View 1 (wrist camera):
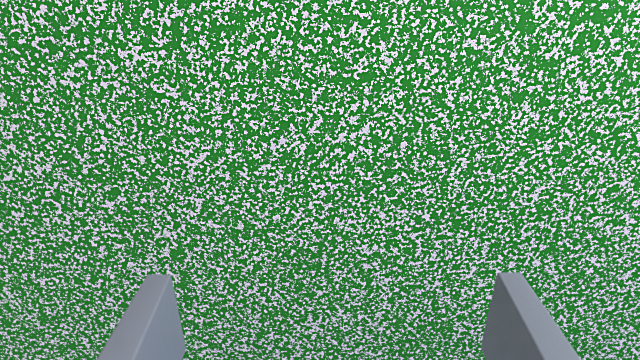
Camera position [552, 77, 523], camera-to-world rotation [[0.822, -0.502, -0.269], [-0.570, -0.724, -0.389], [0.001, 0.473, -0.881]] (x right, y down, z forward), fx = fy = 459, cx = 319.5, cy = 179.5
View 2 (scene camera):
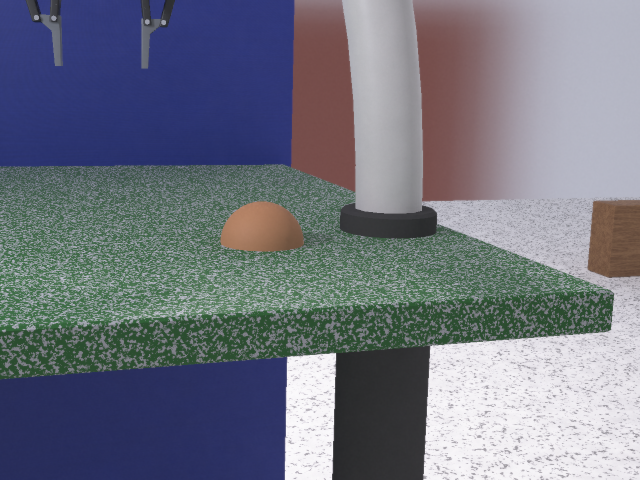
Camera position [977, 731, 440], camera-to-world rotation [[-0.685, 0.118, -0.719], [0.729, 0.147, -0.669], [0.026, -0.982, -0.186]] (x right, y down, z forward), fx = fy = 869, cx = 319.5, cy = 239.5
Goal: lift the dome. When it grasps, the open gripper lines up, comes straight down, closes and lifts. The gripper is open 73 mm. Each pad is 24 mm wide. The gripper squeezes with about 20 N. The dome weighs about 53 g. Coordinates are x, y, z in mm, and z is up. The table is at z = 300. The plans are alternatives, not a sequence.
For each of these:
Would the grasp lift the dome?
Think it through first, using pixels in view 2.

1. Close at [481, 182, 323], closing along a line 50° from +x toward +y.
Open fingertips: [244, 205] and [247, 218]
Their height above the table: 23 mm
Way in: a finger hits the dome at [261, 211].
Answer: No

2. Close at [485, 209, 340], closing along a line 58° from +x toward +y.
Open fingertips: [256, 190] and [273, 203]
Their height above the table: 40 mm
Way in: clear.
Between the pads: nothing. They close 5 mm short of it.
Answer: No
